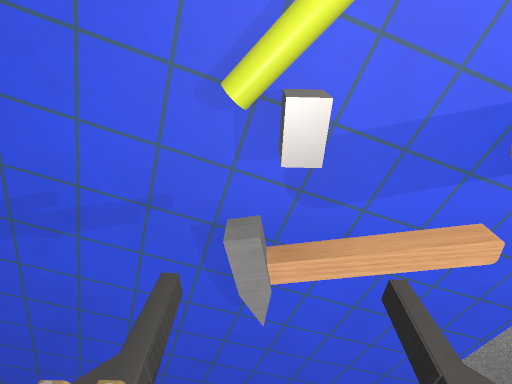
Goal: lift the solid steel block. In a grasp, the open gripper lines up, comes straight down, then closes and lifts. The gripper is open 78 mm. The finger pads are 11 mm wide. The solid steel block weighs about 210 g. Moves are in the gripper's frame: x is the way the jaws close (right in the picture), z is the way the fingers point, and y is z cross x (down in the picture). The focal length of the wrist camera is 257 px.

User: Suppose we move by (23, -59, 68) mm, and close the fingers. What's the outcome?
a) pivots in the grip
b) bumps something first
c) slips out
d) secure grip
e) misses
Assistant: e
